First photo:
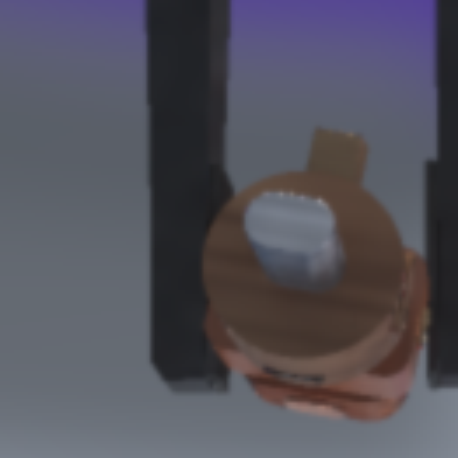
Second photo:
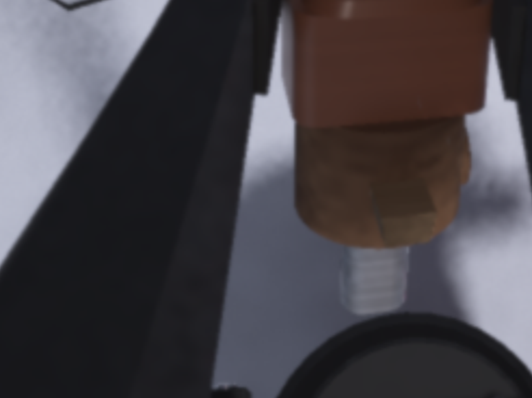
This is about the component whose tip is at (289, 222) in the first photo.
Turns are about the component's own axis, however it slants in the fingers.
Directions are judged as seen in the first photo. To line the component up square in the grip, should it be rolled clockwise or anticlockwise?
anticlockwise
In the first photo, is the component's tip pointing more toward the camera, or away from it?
toward
